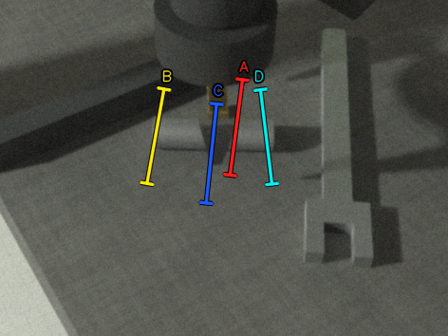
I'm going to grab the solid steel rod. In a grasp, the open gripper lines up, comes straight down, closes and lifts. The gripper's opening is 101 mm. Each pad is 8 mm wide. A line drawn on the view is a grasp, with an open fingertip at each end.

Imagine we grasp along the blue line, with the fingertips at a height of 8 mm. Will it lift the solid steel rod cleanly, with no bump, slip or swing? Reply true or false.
true
